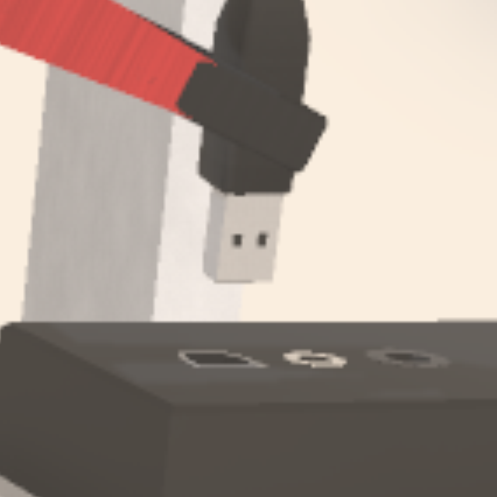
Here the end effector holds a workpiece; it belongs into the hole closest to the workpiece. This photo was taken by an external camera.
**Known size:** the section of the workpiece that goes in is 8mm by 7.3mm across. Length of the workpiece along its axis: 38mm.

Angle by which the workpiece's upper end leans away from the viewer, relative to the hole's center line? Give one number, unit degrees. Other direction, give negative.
-7

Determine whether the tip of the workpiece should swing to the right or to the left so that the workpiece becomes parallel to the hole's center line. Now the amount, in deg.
1° right

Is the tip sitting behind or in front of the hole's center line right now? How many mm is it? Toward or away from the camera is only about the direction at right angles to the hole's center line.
Hard to tell from this view: somewhere between 8.0 mm in front and 2.0 mm behind. I'd look again from closer, or from another side.
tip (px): (232, 274)
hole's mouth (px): (218, 360)
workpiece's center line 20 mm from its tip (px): (251, 124)
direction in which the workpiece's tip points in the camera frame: [-0.12, 0.99, 0.10]
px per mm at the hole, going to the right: 7.8
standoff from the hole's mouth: 11.1 mm
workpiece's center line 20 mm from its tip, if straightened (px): (248, 120)
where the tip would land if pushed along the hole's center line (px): (224, 360)
